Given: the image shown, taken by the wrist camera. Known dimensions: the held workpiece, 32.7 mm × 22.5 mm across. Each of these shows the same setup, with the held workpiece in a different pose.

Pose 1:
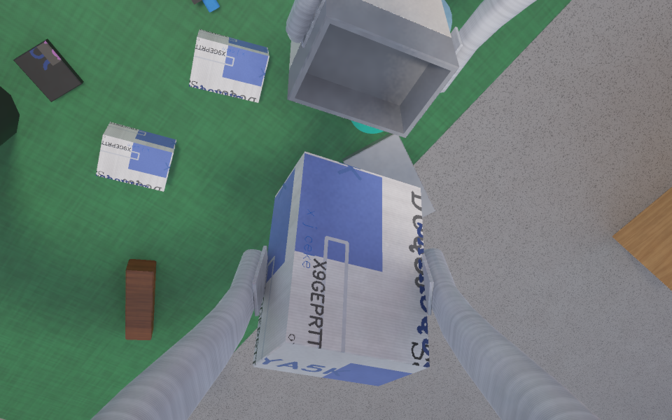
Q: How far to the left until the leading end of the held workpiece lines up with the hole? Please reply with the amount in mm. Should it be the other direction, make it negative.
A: -8.5
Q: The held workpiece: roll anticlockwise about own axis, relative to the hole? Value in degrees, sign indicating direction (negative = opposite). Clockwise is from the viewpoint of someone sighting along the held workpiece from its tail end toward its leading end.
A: -1
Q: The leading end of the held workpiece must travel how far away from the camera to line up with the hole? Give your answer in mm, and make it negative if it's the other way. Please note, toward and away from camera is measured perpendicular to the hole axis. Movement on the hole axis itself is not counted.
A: -15.5
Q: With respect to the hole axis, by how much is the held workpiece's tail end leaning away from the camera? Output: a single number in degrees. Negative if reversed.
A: 5
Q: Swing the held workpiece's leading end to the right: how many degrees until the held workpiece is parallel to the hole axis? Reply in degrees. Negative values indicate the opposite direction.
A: -4
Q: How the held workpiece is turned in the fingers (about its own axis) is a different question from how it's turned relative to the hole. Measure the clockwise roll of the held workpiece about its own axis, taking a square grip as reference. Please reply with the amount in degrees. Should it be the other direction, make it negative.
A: 25
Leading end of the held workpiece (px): (346, 191)
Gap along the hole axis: 24.5 mm

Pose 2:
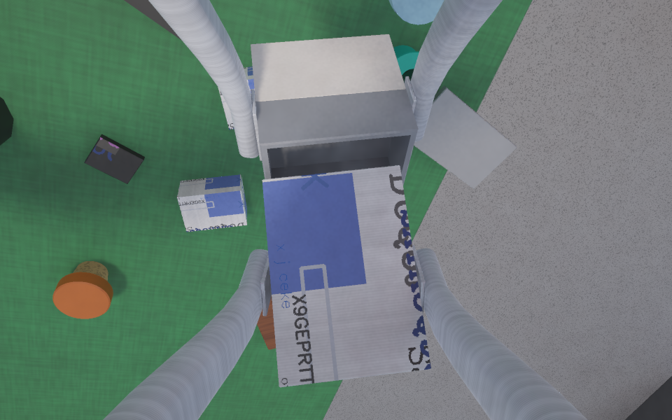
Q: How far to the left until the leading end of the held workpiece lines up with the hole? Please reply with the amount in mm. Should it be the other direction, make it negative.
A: -2.4
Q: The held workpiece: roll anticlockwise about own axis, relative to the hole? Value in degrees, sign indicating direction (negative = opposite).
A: 3
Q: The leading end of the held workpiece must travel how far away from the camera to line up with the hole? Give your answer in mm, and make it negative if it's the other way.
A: 0.5
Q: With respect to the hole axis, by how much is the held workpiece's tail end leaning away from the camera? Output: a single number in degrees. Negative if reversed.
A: 17
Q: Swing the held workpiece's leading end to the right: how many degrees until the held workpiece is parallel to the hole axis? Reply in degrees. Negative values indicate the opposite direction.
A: -3
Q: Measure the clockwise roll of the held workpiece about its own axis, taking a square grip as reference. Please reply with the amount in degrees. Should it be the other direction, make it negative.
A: 1
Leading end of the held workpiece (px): (331, 186)
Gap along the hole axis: 4.2 mm

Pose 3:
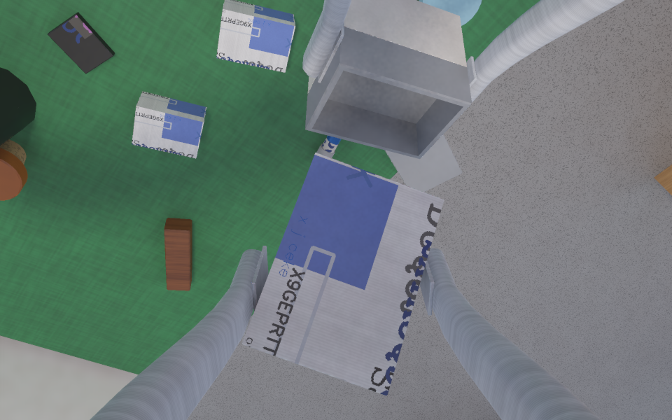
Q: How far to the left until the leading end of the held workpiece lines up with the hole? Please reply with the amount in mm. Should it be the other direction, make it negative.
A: -4.0
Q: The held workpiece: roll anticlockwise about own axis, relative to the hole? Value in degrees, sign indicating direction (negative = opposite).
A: 12
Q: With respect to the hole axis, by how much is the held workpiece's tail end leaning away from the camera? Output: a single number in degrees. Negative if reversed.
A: 10
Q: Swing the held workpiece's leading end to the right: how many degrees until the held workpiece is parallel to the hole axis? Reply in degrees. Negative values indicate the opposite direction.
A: -18
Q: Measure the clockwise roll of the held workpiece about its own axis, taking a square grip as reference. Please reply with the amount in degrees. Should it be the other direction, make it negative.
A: 8
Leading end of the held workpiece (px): (371, 189)
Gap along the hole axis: 23.9 mm

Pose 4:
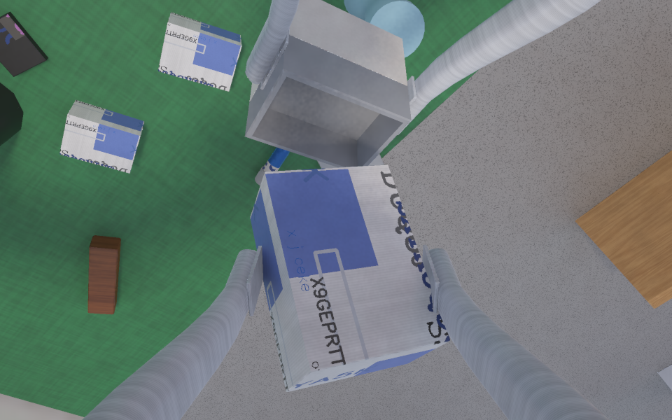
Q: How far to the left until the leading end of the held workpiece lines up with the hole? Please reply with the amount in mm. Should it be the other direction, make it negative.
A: -2.1
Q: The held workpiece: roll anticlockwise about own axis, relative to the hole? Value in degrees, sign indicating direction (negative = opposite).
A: 11
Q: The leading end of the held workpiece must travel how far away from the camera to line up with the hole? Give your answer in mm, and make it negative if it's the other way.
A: -2.4
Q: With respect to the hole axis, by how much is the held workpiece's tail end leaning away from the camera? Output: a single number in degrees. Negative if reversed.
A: 7
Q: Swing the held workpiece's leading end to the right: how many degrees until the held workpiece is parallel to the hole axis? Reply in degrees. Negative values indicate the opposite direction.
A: 15
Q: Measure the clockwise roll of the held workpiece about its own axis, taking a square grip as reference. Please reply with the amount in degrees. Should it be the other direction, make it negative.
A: 19
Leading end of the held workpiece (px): (317, 191)
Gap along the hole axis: 19.7 mm

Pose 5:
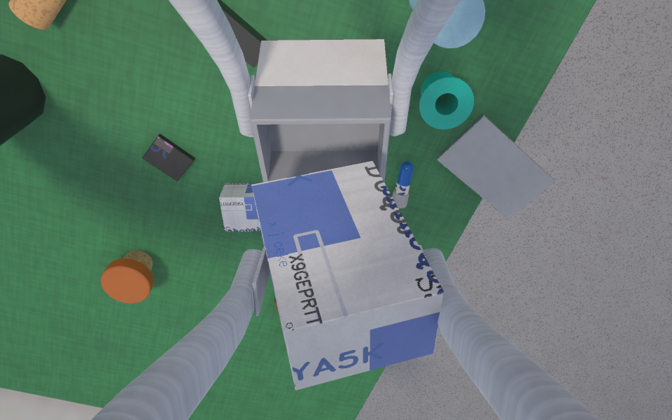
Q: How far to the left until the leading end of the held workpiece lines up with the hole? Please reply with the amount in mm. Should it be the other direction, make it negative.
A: -1.4
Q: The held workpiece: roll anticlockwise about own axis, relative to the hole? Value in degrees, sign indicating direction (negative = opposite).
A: 0
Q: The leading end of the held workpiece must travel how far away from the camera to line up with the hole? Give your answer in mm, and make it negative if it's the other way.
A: -1.9
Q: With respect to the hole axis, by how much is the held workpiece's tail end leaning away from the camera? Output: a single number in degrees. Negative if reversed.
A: -14
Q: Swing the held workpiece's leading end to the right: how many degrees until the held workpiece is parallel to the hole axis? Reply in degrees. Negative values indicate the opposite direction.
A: 14
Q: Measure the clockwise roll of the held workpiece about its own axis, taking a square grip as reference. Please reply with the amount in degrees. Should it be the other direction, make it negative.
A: -2
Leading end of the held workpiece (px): (316, 204)
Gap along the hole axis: 16.8 mm

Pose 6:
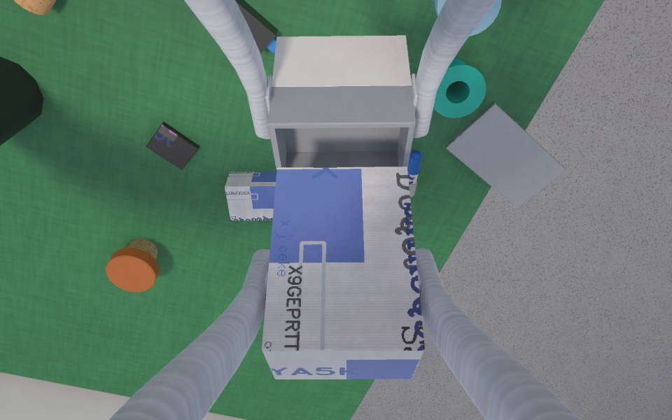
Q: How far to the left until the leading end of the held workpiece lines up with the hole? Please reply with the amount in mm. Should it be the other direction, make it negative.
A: 0.0
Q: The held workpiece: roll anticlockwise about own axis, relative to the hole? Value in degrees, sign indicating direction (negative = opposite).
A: 0
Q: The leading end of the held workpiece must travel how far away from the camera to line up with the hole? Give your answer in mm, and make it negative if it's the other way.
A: 0.0
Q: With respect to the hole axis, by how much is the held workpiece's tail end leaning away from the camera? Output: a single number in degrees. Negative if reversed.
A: 0
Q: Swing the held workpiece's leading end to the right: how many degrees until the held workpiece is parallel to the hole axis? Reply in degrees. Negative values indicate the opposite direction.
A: 0
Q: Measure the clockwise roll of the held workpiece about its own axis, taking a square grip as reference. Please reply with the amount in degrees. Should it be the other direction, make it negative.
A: 0
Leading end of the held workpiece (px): (342, 192)
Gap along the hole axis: 11.8 mm

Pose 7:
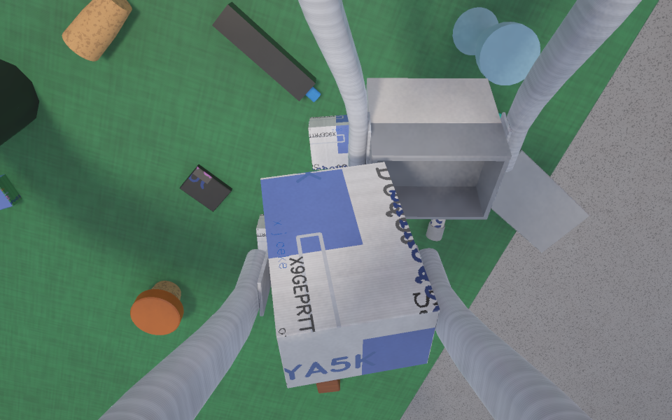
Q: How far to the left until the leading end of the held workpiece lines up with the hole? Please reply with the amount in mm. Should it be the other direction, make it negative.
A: -31.3
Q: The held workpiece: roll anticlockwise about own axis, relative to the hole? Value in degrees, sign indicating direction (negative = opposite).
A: 1
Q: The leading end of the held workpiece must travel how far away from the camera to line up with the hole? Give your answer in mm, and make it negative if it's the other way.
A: 9.5
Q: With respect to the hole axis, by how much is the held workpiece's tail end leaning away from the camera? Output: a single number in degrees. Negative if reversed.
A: -4
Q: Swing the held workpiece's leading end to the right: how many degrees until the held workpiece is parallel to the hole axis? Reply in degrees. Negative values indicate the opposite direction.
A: 11
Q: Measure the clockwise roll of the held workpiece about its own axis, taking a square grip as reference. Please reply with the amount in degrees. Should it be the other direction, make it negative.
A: 0
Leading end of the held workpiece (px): (324, 200)
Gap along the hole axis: 8.5 mm

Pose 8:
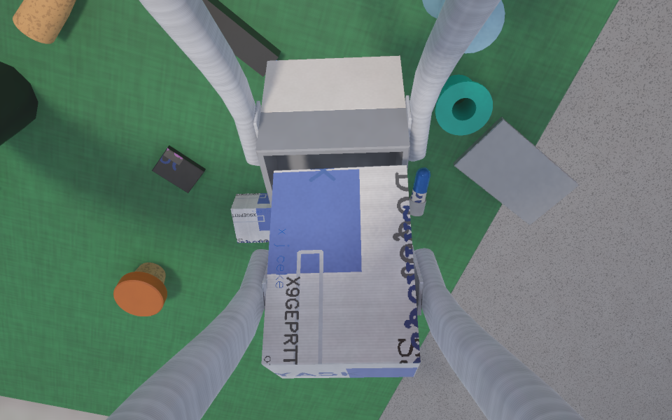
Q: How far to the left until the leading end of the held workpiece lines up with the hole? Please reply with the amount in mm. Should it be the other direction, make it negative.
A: 2.0
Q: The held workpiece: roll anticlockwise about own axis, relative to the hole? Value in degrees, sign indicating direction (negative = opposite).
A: 2
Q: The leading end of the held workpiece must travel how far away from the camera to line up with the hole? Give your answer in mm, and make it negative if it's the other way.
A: 1.8
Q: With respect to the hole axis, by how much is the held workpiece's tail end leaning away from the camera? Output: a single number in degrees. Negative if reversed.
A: 9
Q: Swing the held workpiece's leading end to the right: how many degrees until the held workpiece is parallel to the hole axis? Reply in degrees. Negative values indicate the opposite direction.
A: 0
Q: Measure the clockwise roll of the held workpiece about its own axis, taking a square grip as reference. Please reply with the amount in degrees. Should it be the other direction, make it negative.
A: -4
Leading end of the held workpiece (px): (342, 188)
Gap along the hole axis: 2.9 mm
